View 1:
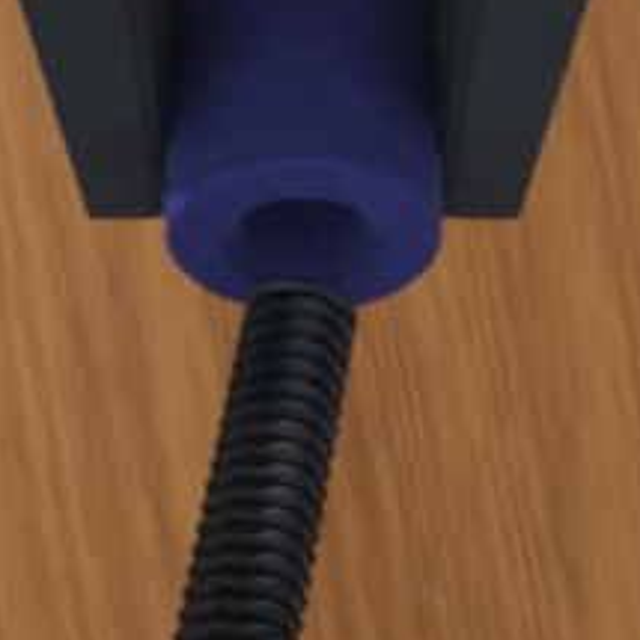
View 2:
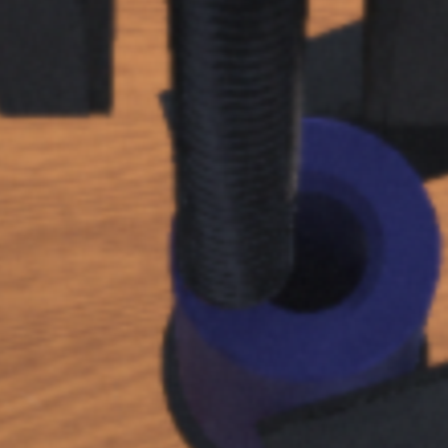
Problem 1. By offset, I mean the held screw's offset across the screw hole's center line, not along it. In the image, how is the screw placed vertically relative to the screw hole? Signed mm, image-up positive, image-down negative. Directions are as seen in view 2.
-1.3 mm
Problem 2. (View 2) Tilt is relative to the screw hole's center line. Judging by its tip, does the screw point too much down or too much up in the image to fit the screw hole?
down
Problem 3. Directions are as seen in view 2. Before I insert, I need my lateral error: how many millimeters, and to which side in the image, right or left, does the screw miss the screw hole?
4.7 mm, left
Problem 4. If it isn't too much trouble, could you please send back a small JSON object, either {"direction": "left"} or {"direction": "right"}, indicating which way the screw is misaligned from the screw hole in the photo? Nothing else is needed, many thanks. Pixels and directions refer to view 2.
{"direction": "left"}
